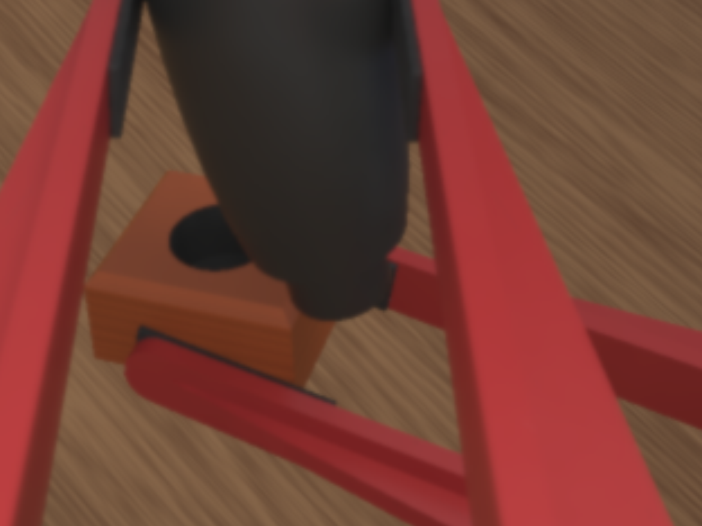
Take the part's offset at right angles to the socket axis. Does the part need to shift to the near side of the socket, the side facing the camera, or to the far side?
far

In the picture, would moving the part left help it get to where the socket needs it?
Yes

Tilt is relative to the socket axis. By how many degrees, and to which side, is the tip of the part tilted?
9° to the right

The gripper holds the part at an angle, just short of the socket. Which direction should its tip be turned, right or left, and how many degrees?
Left, 9 degrees

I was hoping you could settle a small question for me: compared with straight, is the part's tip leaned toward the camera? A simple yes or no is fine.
Yes
